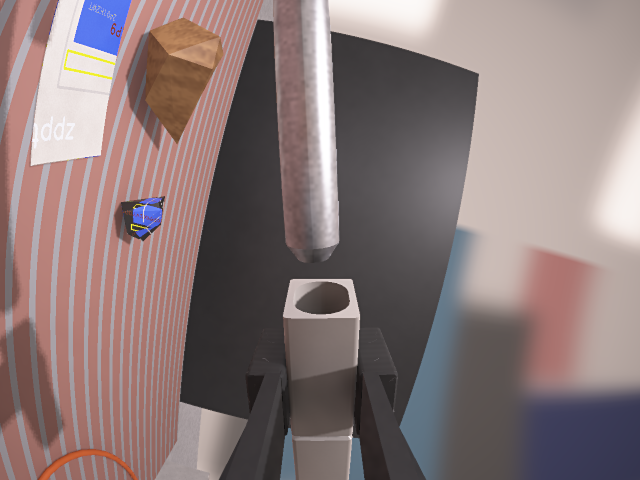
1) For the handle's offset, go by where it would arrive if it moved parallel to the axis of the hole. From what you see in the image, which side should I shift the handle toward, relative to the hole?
The right
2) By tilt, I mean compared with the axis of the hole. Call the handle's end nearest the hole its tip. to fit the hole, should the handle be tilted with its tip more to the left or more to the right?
left
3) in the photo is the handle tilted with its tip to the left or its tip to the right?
right
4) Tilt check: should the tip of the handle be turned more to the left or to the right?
left
